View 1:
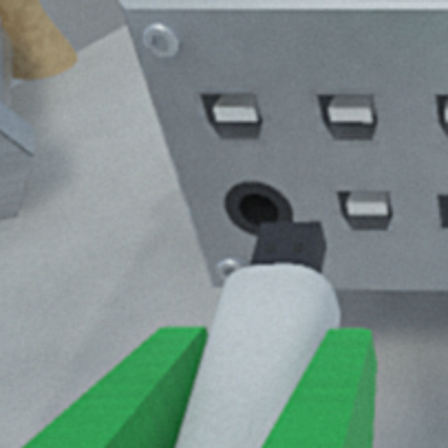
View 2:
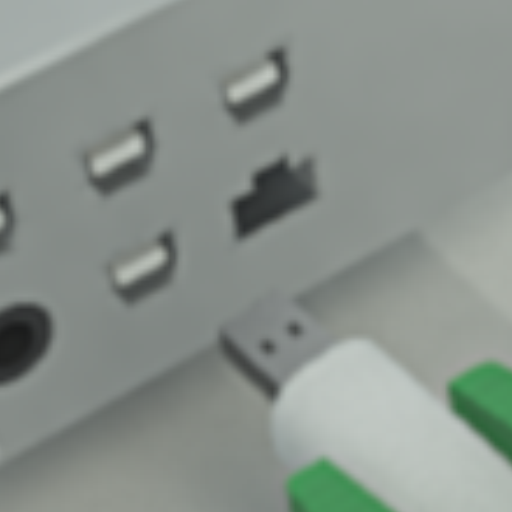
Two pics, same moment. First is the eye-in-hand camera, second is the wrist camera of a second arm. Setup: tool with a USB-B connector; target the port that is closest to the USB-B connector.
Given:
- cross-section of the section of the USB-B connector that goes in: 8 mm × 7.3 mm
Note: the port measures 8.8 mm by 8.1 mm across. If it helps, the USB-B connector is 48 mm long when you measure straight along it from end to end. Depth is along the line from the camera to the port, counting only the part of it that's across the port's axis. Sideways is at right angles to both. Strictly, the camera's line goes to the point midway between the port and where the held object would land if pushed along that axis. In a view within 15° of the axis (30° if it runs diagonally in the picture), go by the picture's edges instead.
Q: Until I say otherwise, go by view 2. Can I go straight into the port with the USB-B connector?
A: Not yet. Swing the USB-B connector's rear end 3 degrees left and 5 degrees to the near side, pivoting on its tip. Move the USB-B connector 2.9 mm right and 1.8 mm to the near side. Then push it straight in.
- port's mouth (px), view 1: (349, 117)
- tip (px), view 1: (297, 241)
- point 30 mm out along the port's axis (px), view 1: (304, 230)
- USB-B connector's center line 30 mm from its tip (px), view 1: (258, 407)
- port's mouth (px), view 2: (121, 159)
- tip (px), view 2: (250, 330)
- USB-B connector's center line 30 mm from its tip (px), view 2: (439, 504)
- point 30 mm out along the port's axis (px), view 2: (269, 309)
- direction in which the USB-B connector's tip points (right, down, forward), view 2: [-0.61, -0.49, 0.62]
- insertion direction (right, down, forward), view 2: [-0.54, -0.48, 0.69]
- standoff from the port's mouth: 28.7 mm
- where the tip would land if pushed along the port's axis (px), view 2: (110, 185)
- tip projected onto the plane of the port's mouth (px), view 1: (340, 133)
